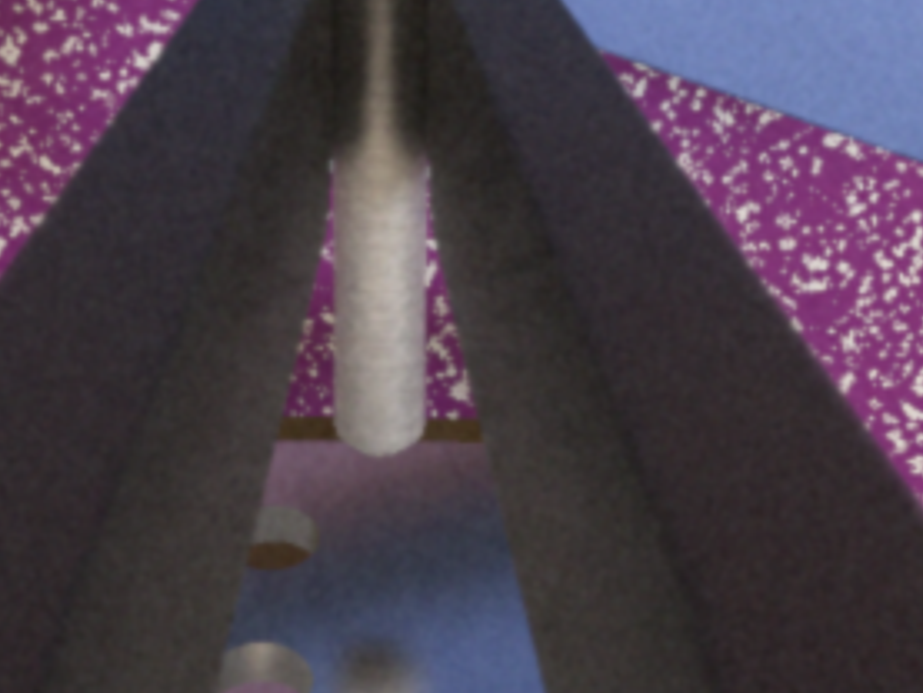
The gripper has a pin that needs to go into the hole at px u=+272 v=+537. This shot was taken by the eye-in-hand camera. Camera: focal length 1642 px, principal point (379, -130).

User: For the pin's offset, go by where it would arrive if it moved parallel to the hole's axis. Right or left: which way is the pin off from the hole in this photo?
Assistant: It's off to the right.
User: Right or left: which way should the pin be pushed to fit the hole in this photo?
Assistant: It should be pushed to the left.
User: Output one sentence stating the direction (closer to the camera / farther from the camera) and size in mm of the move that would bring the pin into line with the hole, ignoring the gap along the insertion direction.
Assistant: Move it 2 mm farther from the camera.
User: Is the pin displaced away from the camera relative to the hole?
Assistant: No
